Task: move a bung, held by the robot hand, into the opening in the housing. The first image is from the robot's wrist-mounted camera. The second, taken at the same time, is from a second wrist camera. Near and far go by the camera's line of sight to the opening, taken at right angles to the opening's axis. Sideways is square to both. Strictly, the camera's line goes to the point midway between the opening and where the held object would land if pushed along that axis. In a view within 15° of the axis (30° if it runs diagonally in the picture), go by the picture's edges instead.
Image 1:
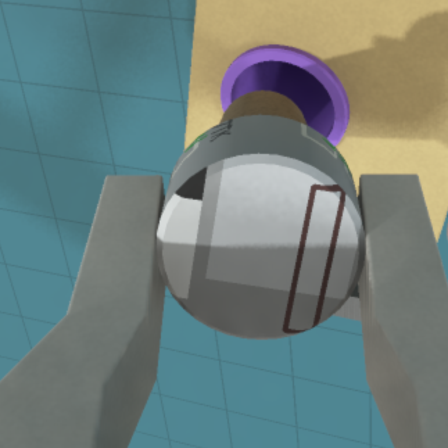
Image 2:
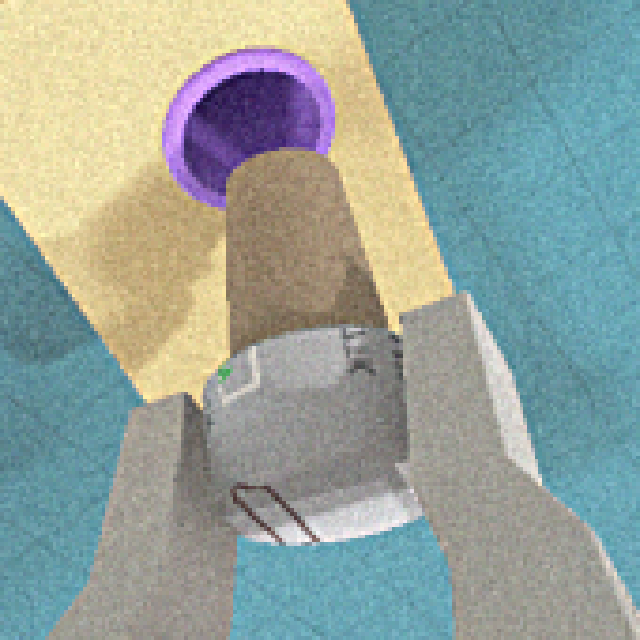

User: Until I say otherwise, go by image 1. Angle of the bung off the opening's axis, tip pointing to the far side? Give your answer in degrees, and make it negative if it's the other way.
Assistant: 21
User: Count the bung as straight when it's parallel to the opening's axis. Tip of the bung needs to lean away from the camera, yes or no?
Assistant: No
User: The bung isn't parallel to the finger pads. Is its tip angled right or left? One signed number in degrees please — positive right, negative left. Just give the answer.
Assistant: 0
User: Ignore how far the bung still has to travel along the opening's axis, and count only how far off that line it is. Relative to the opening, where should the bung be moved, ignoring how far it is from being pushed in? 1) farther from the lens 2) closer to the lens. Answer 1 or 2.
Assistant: 1
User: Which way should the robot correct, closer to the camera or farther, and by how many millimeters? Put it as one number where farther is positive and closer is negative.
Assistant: +1.7 mm
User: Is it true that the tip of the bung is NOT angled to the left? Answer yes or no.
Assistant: no
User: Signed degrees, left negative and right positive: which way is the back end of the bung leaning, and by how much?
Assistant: +10°
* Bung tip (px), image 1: [262, 131]
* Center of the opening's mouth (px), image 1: [282, 108]
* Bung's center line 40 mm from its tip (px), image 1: [260, 231]
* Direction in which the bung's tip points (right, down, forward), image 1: [0.05, -0.39, 0.92]
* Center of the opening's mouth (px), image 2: [252, 135]
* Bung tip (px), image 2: [282, 184]
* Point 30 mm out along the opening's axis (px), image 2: [320, 253]
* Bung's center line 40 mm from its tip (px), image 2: [327, 451]
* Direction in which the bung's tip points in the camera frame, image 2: [-0.13, -0.87, 0.47]
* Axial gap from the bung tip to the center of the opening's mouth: 0.0110 m
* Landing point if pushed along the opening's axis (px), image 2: [259, 144]
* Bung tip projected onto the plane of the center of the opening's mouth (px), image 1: [281, 99]
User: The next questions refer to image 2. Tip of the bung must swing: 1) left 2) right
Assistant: 1
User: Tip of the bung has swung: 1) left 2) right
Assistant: 2
